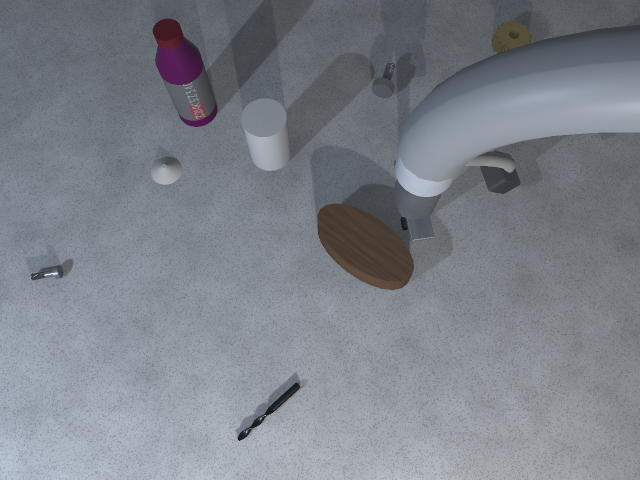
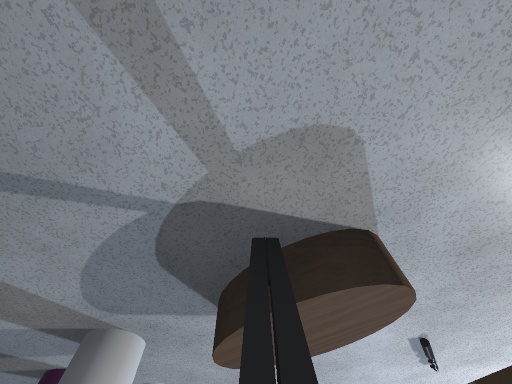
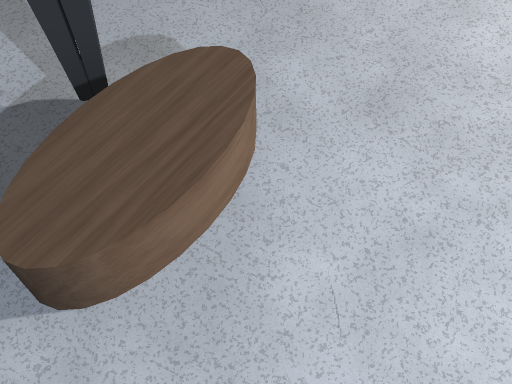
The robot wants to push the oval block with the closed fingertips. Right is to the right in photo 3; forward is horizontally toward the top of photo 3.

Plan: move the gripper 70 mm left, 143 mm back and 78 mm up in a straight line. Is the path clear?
Yes.
